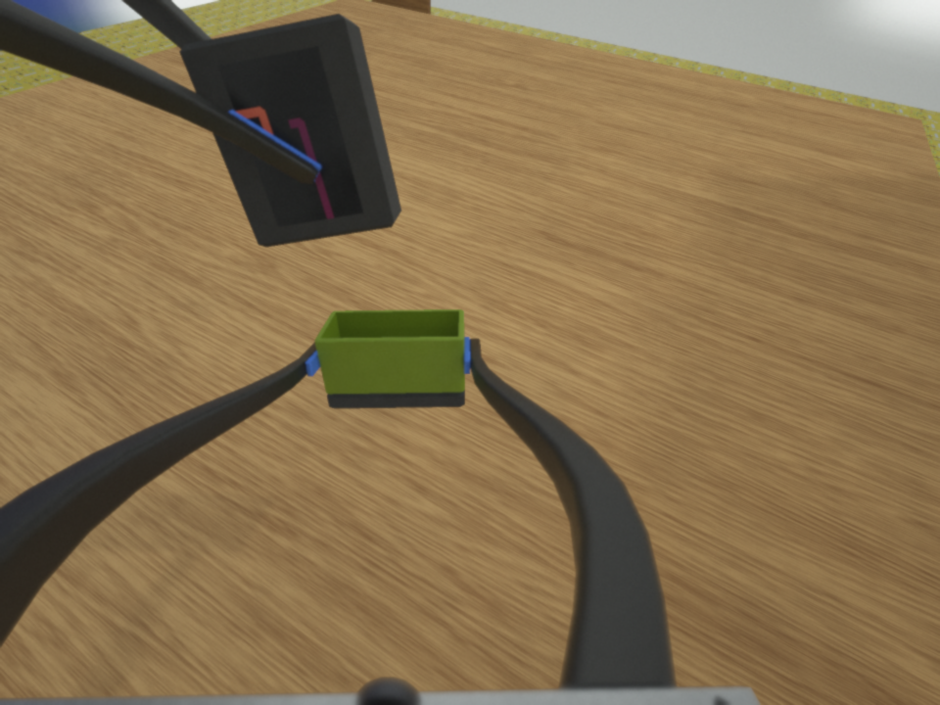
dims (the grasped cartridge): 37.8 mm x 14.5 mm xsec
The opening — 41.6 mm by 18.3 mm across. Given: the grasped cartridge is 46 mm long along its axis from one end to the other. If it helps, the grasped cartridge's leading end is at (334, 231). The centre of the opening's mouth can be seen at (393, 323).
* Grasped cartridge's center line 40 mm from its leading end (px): (281, 64)
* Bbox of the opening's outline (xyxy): [320, 310, 459, 338]
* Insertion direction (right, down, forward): [0.01, 0.86, 0.51]
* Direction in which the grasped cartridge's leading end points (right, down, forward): [0.15, 0.85, 0.50]
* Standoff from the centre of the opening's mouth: 30 mm
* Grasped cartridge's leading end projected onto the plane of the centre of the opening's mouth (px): (349, 325)
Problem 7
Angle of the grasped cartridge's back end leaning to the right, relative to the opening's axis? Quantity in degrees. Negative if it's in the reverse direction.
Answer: -8
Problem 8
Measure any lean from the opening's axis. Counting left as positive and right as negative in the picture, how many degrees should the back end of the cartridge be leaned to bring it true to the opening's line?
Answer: -8°
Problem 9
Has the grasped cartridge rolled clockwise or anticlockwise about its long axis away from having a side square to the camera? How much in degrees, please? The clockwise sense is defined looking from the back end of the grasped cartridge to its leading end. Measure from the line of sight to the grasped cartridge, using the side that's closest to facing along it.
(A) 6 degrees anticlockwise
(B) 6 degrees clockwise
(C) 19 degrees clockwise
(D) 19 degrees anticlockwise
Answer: C
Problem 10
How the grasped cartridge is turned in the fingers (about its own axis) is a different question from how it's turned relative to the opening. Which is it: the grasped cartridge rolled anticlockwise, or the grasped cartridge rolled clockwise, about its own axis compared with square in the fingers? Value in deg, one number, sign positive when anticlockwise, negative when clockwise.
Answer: 2
